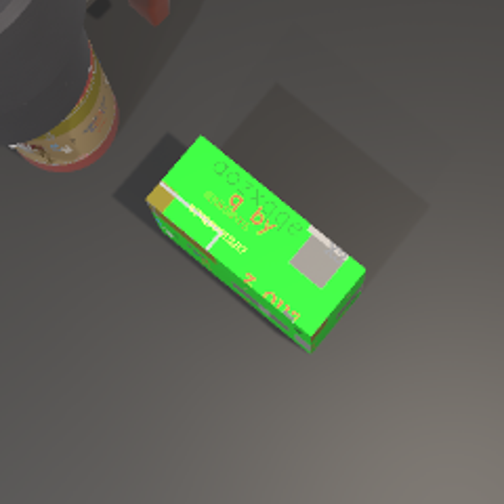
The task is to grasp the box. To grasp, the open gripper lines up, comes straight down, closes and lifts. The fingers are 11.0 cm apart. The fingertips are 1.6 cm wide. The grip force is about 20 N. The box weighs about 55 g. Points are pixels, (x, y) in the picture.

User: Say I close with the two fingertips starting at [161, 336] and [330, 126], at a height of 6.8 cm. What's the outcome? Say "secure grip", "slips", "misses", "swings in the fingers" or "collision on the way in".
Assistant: secure grip
